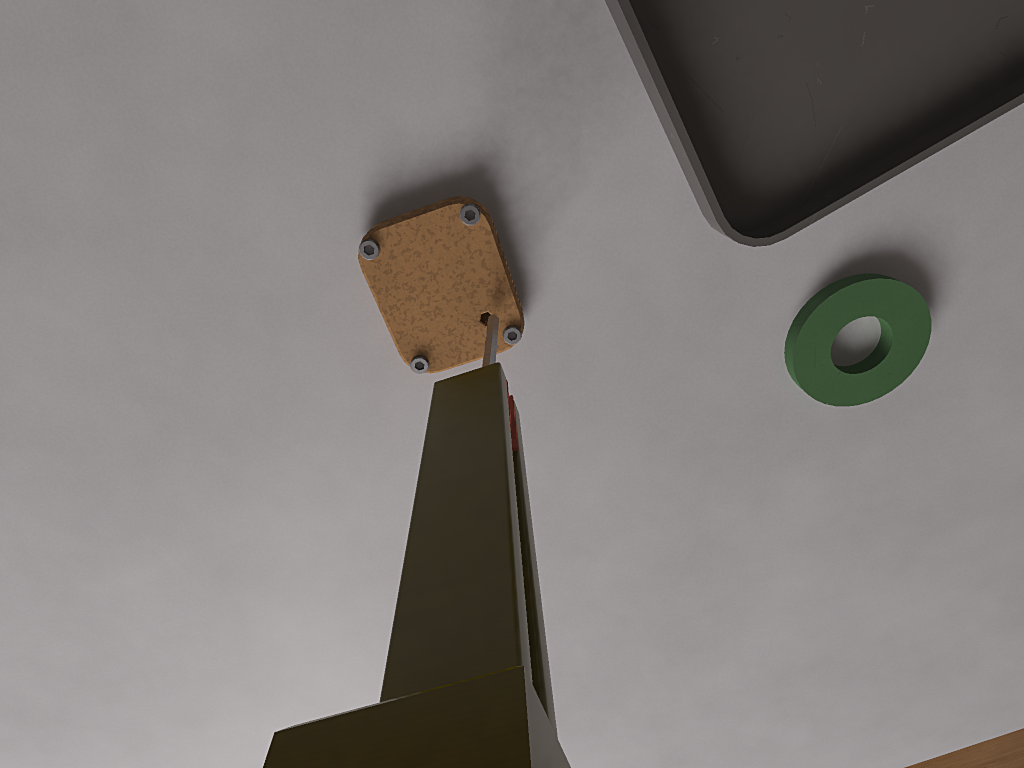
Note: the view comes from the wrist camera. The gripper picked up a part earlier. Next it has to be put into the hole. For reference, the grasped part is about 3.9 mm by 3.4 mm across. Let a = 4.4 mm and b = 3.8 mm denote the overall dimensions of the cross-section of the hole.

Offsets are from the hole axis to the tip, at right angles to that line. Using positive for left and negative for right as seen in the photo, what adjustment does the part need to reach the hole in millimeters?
+2.2 mm
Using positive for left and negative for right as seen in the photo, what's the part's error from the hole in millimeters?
-2.2 mm
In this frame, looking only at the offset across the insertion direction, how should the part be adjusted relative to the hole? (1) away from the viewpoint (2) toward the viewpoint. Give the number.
1
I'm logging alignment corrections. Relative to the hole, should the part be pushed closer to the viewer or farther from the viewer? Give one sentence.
It should be pushed farther from the viewer.
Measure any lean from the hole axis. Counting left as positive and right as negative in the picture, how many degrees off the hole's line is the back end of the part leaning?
3°
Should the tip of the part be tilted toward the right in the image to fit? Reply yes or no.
no
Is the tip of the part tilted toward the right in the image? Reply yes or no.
yes
